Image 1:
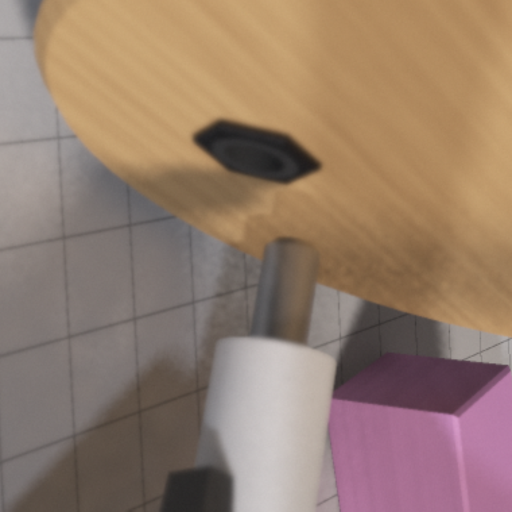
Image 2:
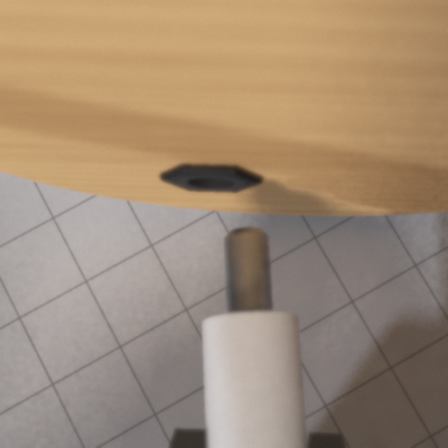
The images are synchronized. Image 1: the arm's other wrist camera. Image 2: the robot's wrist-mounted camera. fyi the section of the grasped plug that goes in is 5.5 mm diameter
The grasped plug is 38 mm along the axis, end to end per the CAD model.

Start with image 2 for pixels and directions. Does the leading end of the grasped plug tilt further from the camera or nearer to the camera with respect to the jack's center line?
Further
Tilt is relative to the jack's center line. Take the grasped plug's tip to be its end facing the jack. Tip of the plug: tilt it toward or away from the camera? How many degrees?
Toward, 4.1°
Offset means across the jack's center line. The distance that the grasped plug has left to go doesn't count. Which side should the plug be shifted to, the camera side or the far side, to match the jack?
The far side, 4.1 mm.
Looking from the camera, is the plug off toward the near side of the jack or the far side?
Near side
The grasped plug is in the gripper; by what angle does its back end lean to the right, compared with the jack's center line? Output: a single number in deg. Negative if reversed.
+4.6
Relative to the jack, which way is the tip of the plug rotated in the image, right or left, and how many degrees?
Left, 4.6 degrees
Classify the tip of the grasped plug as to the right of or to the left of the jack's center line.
Right
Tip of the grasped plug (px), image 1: (293, 243)
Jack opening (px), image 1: (254, 158)
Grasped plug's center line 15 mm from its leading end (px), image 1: (269, 395)
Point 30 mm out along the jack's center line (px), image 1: (167, 456)
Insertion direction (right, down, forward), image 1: [0.27, -0.89, 0.37]
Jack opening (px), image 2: (211, 183)
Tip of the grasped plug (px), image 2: (245, 231)
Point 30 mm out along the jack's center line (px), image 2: (200, 424)
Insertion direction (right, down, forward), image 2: [0.03, -0.96, 0.27]
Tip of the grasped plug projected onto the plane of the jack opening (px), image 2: (247, 177)
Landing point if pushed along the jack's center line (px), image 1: (311, 179)
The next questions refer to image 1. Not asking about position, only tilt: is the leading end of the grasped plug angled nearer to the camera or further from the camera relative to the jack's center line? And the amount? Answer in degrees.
1.4° nearer
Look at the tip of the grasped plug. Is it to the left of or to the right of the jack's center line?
Right
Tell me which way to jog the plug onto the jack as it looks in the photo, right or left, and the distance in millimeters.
Left, 6.0 millimeters
